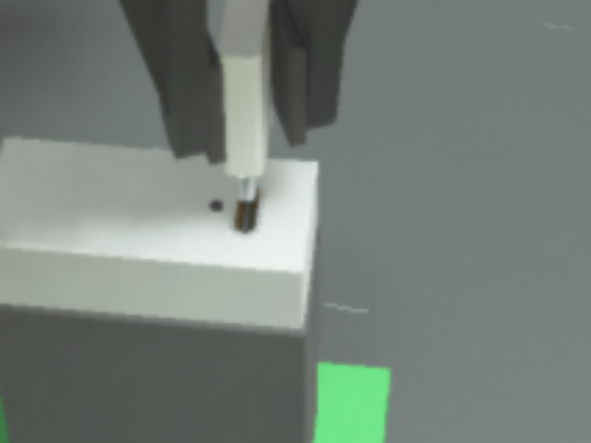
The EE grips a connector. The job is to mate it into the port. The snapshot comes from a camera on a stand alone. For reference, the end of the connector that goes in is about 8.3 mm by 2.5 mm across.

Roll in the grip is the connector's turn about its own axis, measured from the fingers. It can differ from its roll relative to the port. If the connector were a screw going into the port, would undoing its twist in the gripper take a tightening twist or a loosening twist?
It would take a loosening twist of 22.9 degrees.
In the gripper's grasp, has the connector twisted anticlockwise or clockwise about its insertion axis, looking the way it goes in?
Clockwise
